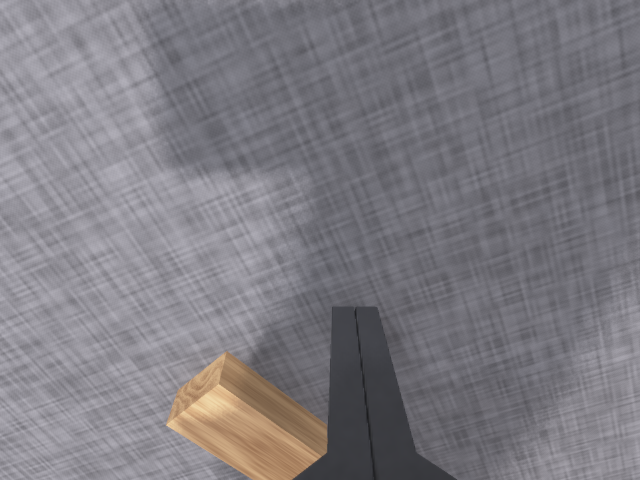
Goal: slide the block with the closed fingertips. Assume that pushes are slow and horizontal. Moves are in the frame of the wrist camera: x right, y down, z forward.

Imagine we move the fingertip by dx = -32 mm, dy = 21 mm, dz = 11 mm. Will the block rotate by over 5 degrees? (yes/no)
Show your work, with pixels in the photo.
The push goes from (352, 342) to (235, 408).
In the photo, it goes mostly left.
The center of mass is at (251, 424). Projected to the push's height, it's at (250, 430).
The push's line passes above the center of mass.
Pushing left, above the center of mass, turns it counterclockwise.
Answer: yes
